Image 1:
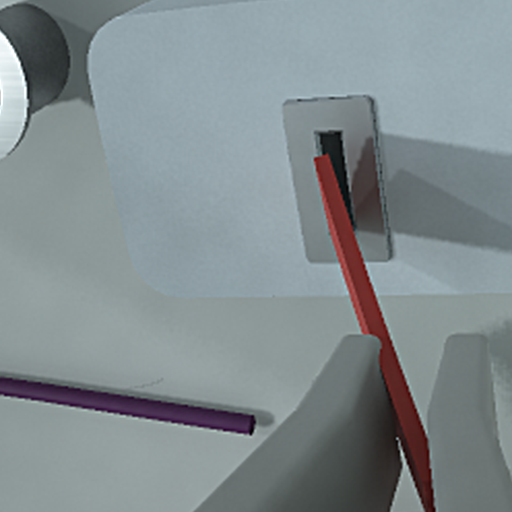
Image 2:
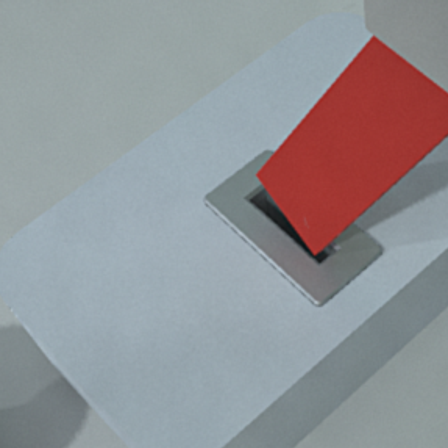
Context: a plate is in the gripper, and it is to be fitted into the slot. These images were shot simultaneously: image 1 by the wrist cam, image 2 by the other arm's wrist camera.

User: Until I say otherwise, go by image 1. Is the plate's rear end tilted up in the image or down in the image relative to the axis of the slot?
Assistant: Down

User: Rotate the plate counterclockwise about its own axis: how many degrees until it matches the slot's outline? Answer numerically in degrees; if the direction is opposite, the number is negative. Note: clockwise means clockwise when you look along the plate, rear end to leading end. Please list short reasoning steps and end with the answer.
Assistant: Across its leading end, its midline runs from (321, 194) to (335, 190)
Matched to the slot, that would run from (321, 194) to (335, 190)
So it's rolled about 0°
Final answer: 0

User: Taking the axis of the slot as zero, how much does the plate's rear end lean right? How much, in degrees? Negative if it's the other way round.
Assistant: +24

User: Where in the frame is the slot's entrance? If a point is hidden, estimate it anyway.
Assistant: (336, 184)

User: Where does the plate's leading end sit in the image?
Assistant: (328, 192)

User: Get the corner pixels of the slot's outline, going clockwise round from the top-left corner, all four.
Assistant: (317, 134), (340, 133), (354, 232), (332, 233)

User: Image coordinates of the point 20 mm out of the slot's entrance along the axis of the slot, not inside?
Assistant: (302, 234)

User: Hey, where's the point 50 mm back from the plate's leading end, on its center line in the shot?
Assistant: (408, 430)

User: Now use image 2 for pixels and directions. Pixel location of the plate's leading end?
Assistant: (289, 213)

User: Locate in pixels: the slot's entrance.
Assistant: (291, 222)

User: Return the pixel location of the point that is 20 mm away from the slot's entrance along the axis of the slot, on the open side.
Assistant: (285, 150)

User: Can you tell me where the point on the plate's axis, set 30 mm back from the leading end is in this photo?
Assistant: (389, 109)

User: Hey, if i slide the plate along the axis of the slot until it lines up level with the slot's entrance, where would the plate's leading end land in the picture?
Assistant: (290, 224)

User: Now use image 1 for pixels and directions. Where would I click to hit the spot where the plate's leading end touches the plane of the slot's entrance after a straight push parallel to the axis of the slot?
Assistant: (333, 185)

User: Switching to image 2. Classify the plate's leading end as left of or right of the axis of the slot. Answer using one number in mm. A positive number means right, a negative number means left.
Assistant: -0.3
